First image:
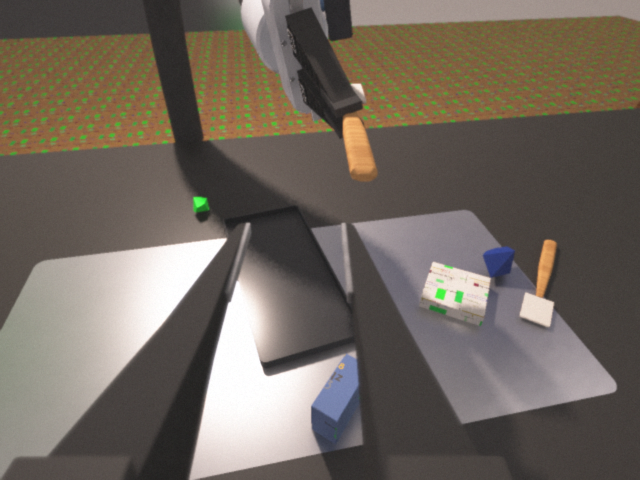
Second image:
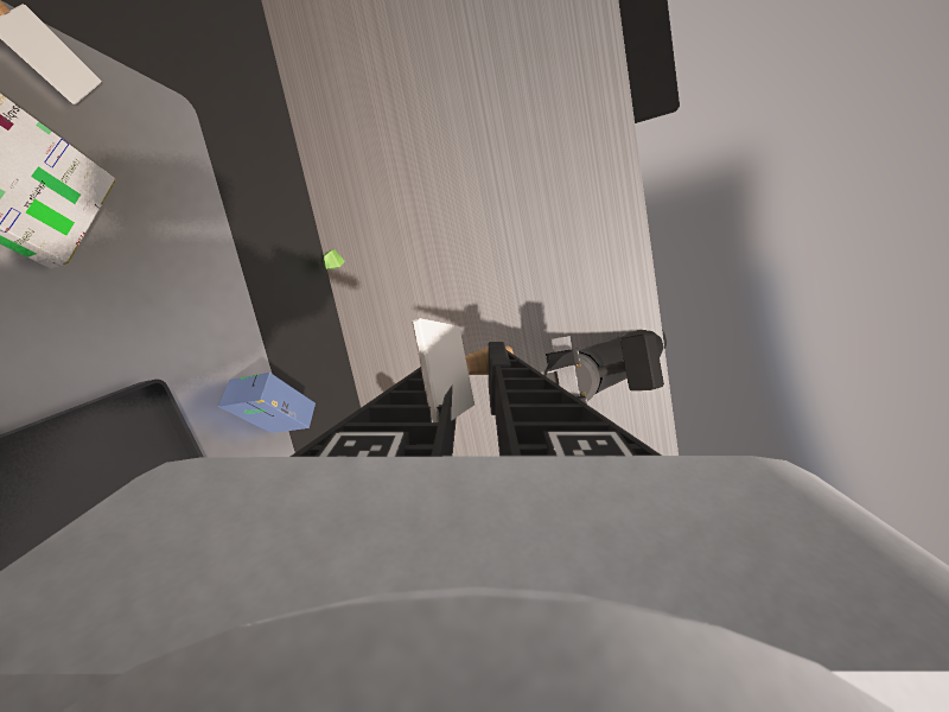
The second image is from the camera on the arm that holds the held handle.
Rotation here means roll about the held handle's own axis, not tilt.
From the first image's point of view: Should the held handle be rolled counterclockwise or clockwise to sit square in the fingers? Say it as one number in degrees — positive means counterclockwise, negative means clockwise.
+11.4
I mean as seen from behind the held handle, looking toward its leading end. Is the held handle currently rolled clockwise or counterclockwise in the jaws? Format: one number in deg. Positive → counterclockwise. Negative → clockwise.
+11.4
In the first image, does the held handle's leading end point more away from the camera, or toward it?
toward
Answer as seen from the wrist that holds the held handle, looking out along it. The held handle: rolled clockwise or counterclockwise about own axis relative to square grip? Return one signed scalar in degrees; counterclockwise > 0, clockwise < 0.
+11.4
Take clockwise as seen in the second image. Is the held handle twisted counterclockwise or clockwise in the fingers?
counterclockwise
